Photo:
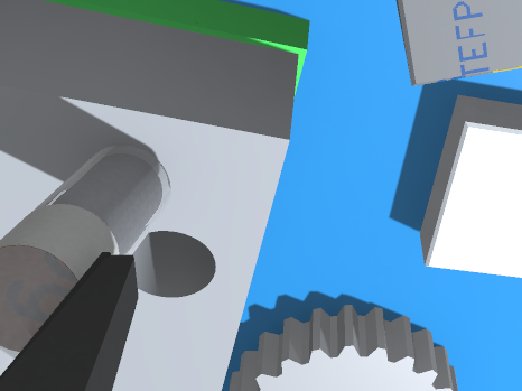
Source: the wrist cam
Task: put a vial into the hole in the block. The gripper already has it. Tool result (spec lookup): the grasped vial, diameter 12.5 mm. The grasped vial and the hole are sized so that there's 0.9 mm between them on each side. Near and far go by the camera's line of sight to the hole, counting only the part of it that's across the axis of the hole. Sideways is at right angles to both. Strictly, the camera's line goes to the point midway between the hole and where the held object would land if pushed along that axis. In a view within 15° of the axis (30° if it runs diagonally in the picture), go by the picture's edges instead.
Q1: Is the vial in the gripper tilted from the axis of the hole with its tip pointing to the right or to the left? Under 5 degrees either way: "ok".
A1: Right

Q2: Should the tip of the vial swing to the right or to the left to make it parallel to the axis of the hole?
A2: Left

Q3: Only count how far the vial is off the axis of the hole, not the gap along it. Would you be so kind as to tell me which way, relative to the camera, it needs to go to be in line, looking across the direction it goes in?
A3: Away from the camera

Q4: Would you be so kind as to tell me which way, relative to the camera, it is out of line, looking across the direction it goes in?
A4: Toward the camera

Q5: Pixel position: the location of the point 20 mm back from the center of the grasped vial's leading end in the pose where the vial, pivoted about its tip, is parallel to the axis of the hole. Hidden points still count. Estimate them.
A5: (93, 293)

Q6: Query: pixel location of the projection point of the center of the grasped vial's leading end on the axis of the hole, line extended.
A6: (165, 275)

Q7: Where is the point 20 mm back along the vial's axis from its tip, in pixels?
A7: (71, 247)

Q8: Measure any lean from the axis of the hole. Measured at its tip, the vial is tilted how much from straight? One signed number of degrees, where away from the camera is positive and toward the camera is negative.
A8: +17°

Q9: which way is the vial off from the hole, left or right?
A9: left

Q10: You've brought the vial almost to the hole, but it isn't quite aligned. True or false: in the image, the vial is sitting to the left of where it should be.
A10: True

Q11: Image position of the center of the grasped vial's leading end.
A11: (128, 184)

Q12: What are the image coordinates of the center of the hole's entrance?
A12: (168, 265)

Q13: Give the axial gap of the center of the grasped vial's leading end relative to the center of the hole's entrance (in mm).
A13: 2.1

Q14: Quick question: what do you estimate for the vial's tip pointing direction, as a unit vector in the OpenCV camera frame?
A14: [0.00, -0.24, 0.97]

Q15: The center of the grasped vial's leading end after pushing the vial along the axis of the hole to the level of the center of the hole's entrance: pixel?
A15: (131, 175)

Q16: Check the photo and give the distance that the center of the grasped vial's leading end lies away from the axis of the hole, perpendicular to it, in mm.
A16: 18.2

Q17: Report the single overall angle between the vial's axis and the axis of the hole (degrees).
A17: 20
